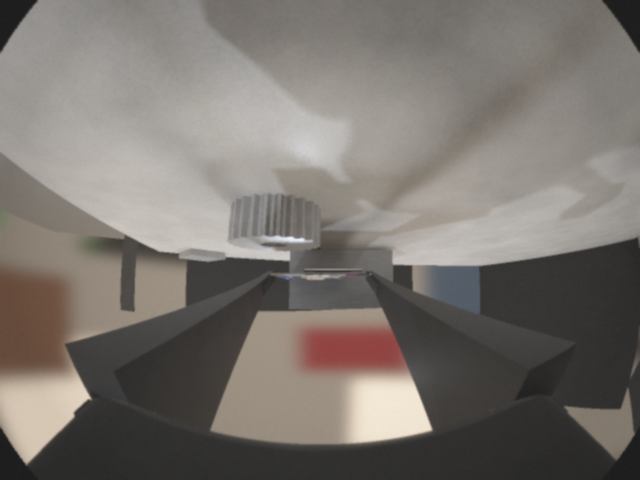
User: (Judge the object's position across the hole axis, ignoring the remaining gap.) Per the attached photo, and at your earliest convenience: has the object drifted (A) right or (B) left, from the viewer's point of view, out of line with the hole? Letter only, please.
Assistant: B

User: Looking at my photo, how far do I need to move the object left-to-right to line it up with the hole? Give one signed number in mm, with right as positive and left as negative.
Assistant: +15.3 mm

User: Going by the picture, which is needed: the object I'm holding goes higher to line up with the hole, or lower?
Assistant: higher
